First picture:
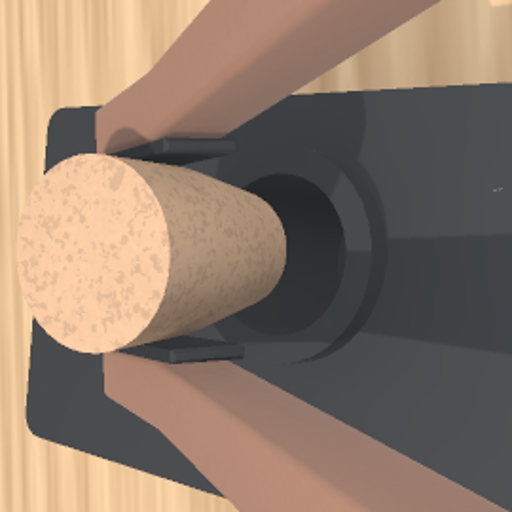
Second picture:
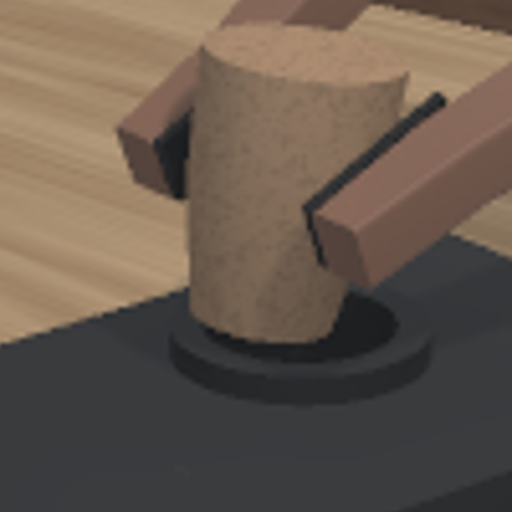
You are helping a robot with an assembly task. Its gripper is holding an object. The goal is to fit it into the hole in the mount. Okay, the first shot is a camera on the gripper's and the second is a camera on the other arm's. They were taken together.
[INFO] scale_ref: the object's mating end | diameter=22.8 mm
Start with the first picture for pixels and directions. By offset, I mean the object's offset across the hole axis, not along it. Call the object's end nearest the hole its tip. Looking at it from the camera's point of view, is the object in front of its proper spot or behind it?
behind
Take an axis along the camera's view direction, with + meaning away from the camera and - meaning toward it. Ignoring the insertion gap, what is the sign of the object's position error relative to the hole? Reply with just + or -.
+
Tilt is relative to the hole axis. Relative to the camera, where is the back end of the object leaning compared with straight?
Toward the camera
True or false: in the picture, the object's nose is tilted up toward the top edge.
True
